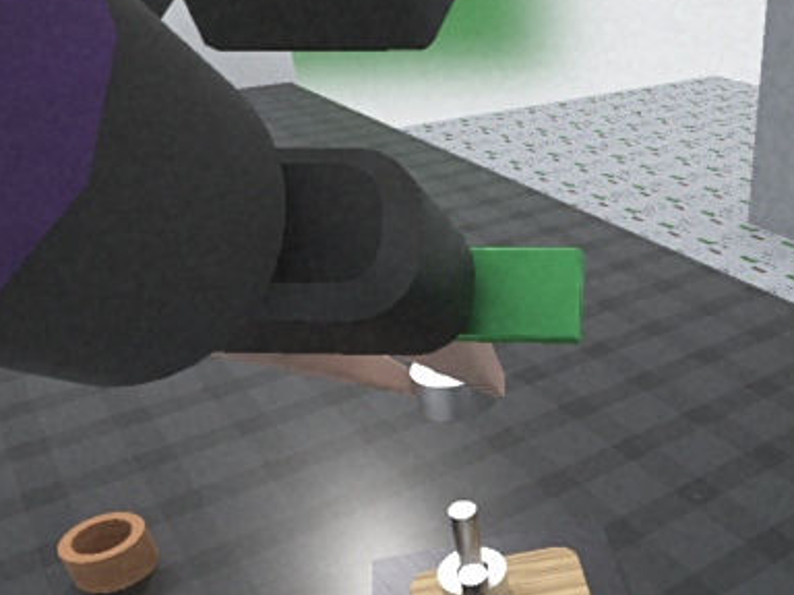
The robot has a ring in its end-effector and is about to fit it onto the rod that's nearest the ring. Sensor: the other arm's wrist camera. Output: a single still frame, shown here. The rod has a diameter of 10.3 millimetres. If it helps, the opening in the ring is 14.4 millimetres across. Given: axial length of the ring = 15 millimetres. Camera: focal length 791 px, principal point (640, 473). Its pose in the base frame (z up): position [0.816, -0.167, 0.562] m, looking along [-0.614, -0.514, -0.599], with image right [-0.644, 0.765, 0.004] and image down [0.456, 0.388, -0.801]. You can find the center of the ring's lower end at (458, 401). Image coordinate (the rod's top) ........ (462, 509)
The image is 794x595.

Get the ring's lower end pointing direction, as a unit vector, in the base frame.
[-0.02, 0.02, -1.00]
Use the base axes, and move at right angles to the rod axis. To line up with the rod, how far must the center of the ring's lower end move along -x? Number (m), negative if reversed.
-0.0057
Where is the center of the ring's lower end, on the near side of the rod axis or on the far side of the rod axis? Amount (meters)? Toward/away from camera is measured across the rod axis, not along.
Far side, 0.0025 m
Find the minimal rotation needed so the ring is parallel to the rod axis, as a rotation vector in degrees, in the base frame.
[-1, -1, 0]
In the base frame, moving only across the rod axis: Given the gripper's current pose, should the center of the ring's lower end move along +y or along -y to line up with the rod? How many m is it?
-y, 0.0008 m
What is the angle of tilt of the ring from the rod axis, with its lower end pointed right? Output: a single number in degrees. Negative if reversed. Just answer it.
2
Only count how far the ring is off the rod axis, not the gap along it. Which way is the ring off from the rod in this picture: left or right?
right
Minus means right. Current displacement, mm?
-5.1 mm
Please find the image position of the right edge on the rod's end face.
(475, 507)
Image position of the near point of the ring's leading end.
(461, 421)
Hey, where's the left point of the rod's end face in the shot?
(449, 511)
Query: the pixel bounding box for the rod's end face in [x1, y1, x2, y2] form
[449, 501, 475, 517]
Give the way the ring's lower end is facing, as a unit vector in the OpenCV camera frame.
[0.02, 0.80, 0.60]
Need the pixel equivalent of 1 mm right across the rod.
2.5
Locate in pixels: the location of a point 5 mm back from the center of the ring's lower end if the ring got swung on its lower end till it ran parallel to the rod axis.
(456, 390)
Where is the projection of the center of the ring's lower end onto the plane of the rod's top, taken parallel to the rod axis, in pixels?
(474, 503)
